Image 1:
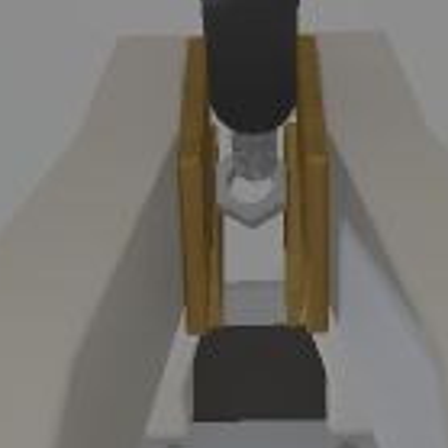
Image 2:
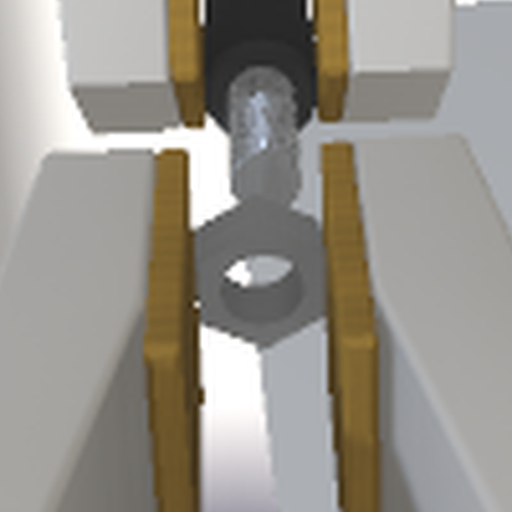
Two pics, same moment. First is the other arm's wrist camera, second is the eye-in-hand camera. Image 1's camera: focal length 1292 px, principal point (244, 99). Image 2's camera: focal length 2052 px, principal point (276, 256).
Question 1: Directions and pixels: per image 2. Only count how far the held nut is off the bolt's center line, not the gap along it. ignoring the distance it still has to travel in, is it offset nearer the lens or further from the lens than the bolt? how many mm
further from the lens, 1.5 mm
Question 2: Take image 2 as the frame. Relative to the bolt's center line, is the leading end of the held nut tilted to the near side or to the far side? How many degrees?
8 deg to the near side
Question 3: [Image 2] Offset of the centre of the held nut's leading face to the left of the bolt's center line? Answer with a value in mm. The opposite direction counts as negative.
0.8
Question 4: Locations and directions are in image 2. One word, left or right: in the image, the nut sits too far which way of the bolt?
left
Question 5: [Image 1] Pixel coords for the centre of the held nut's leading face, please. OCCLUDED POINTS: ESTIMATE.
(250, 180)
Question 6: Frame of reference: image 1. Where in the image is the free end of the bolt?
(255, 162)
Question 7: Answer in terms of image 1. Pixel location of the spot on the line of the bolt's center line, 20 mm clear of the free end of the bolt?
(257, 221)
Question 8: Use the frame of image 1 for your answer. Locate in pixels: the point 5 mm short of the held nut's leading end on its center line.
(252, 191)
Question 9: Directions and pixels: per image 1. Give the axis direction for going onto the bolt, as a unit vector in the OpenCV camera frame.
[-0.02, -0.47, -0.88]
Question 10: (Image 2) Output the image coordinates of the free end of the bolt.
(265, 183)
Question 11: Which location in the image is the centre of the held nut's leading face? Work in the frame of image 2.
(257, 251)
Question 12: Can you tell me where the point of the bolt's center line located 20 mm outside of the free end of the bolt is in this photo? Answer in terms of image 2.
(270, 303)
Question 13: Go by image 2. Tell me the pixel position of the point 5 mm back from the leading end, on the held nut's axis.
(262, 290)
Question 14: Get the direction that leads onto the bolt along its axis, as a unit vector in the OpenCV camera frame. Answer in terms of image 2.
[-0.02, -0.46, 0.89]
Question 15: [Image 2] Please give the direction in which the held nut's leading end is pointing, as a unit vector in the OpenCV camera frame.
[-0.08, -0.57, 0.82]
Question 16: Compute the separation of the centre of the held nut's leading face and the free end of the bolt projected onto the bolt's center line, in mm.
9.0
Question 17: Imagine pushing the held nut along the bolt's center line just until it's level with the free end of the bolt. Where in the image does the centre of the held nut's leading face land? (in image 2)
(255, 200)
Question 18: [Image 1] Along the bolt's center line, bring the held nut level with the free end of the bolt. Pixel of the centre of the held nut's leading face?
(248, 152)
